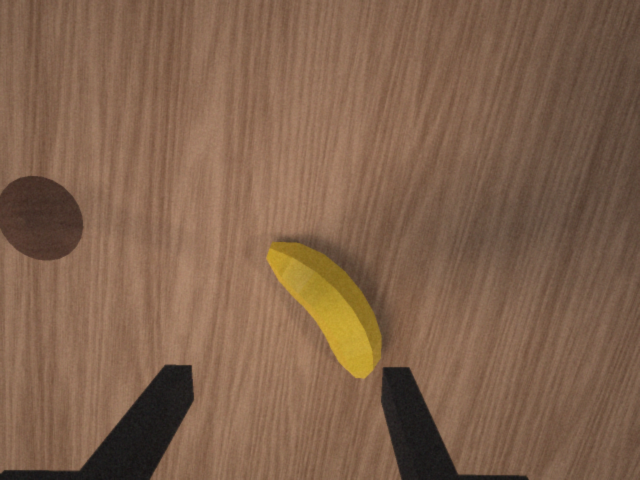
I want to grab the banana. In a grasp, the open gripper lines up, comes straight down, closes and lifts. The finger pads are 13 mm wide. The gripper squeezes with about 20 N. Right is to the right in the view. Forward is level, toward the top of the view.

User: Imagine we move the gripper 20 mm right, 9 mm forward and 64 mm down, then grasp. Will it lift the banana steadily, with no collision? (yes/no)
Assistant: no

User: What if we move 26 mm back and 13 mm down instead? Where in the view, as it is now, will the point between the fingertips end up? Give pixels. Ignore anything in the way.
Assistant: [292, 424]

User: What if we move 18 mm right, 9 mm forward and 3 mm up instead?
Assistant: [344, 363]

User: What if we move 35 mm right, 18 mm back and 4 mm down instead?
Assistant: [390, 423]

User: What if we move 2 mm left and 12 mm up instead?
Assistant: [277, 409]
